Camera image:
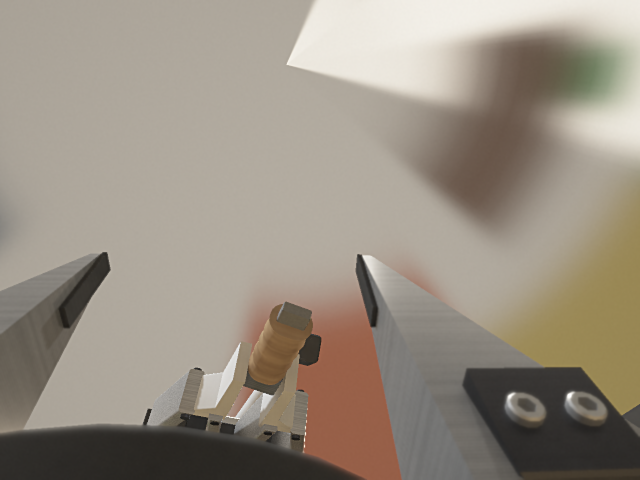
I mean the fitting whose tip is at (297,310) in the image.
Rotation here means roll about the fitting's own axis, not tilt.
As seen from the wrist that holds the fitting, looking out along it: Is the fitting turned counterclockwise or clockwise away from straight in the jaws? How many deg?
Counterclockwise, 7 degrees
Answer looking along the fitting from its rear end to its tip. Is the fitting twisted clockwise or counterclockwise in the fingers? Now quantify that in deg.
Counterclockwise, 7 degrees
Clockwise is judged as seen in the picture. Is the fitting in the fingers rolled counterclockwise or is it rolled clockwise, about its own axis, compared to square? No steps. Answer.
Clockwise
